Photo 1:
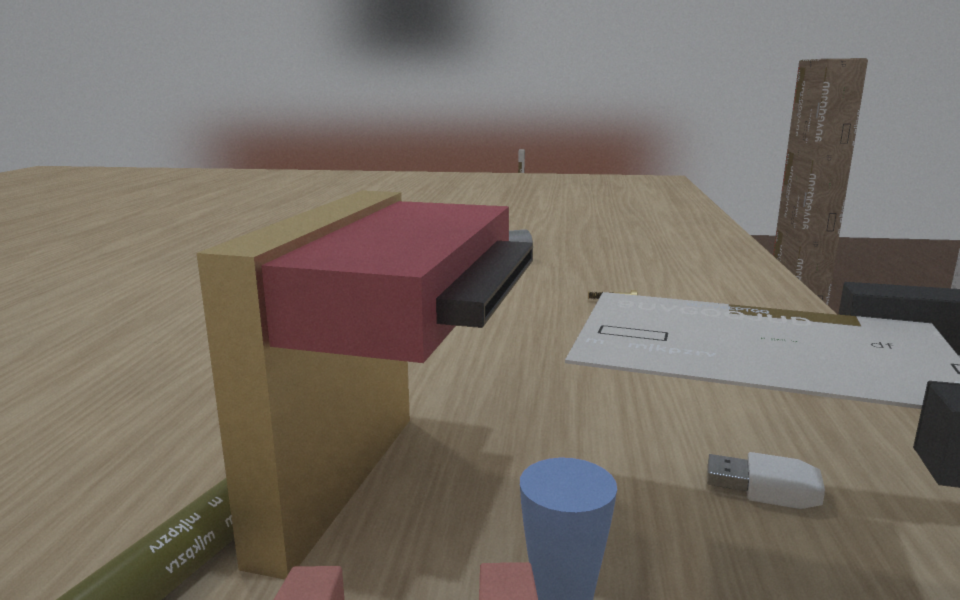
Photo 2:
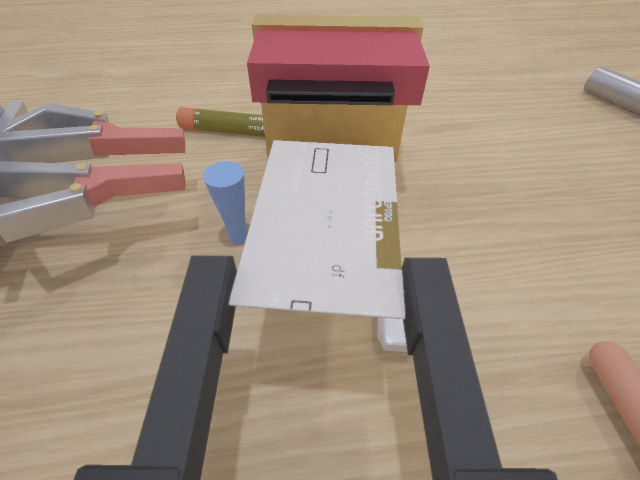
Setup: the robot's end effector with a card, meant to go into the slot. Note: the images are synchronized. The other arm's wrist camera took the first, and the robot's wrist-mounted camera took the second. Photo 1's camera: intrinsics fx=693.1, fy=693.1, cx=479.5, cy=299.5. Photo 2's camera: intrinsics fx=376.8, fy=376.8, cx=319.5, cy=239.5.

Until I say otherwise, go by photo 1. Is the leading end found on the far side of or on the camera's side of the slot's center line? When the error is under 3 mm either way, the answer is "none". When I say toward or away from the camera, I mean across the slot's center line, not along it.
far side
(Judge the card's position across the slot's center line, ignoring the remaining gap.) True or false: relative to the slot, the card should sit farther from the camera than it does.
False
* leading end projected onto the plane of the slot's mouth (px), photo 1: (512, 316)
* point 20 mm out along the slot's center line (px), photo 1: (588, 284)
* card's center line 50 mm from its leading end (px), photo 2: (324, 225)
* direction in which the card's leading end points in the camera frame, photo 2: [0.08, -0.76, 0.65]
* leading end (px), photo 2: (332, 144)
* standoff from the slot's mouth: 19.8 mm
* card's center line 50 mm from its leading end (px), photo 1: (791, 345)
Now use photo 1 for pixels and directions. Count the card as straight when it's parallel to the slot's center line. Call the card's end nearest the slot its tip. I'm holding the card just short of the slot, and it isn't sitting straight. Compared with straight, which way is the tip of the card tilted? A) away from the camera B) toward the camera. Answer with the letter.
A
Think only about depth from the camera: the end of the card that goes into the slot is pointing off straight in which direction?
Away from the camera
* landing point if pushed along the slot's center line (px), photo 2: (332, 119)
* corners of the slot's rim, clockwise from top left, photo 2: (269, 94), (391, 96), (390, 102), (270, 100)
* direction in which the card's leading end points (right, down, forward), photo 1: [-0.95, -0.10, 0.30]
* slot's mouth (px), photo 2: (330, 98)
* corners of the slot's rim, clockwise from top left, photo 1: (532, 249), (532, 258), (485, 319), (485, 307)
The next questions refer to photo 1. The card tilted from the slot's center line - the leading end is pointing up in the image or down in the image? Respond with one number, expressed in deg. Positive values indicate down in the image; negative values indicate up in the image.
-1
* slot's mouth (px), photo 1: (512, 279)
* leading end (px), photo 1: (586, 323)
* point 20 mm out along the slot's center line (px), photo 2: (330, 122)
